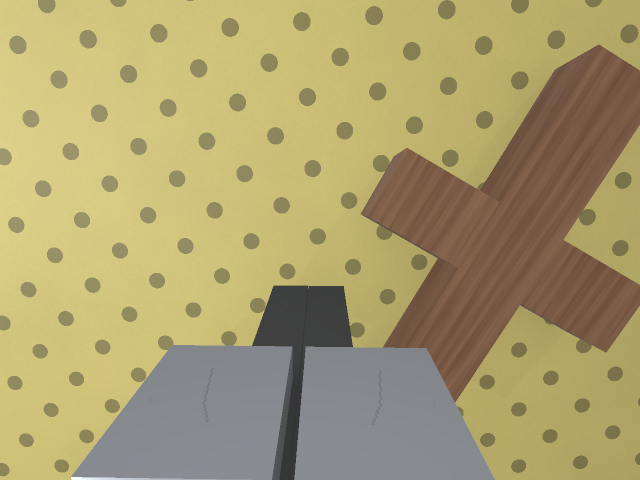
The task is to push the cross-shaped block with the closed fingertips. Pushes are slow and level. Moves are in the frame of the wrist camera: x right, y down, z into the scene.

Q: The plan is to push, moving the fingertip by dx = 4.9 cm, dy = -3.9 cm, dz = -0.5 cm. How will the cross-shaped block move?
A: It slides, and turns clockwise by about 30° (seen from above).

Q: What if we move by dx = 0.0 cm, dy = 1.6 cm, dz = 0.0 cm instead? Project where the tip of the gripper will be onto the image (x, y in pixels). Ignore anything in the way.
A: (308, 377)

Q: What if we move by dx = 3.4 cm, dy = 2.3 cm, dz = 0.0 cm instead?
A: (426, 399)

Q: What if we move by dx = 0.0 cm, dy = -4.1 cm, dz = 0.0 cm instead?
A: (308, 179)
